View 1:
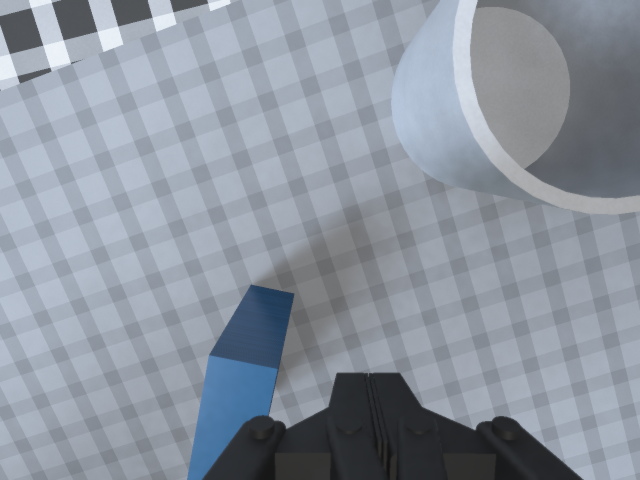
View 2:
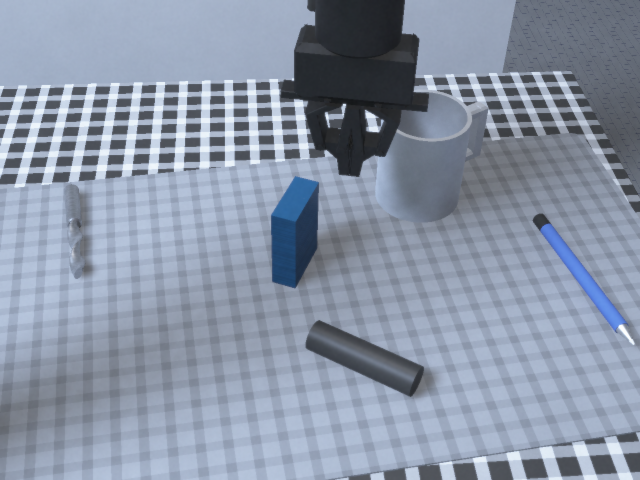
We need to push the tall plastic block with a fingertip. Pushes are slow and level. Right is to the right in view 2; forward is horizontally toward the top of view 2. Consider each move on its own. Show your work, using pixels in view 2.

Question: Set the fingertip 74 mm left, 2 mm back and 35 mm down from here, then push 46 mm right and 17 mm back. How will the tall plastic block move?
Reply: Center of mass: [295, 232]
Path: [248, 205] to [309, 221]
The push is 49 mm up, and the edge of the base is 9 mm past the center of mass.
Tipping takes table friction over about 0.2, and most tables have more.
Answer: It starts to tip over.

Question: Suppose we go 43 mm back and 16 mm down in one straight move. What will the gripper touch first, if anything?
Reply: Path of the gripper's tip: [350, 168] to [351, 224]
Height above the table: 84 mm to 68 mm
Nothing is in the way.
Answer: Nothing

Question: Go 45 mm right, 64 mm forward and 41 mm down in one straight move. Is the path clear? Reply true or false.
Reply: Path of the gripper's tip: [350, 168] to [401, 160]
Height above the table: 84 mm to 43 mm
After 46 mm, a finger hits the mug at [408, 137].
Answer: false
